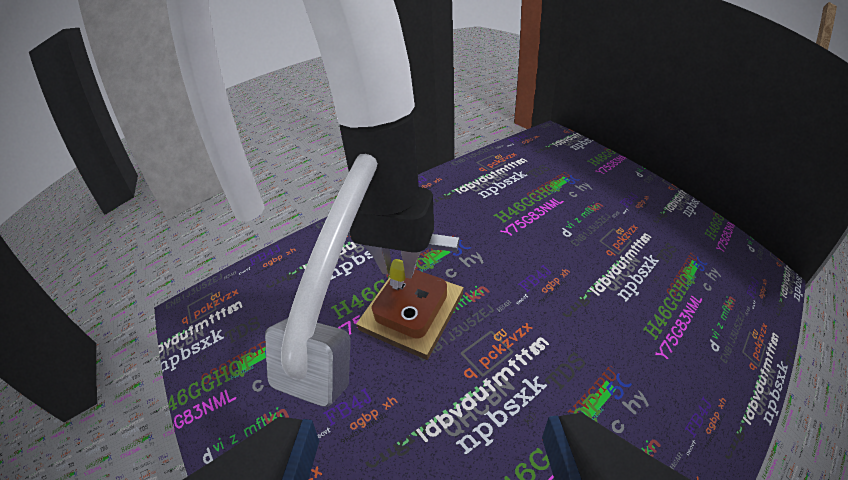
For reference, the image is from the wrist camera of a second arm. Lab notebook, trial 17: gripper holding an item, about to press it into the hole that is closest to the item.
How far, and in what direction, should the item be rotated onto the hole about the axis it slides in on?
12 degrees clockwise

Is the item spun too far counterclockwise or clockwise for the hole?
Counterclockwise

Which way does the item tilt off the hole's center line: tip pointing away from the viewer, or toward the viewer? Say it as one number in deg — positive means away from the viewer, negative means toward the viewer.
8

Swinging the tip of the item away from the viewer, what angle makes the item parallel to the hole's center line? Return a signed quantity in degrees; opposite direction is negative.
-8

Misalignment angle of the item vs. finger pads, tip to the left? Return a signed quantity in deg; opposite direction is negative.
12

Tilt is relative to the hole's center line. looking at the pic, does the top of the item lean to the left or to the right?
right

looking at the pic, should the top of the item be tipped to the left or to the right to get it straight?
left
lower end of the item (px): (396, 284)
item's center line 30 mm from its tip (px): (399, 266)
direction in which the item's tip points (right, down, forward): [-0.14, 0.63, 0.76]
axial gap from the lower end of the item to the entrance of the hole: 3.9 mm
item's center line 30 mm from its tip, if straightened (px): (392, 263)
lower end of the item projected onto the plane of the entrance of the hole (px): (396, 286)
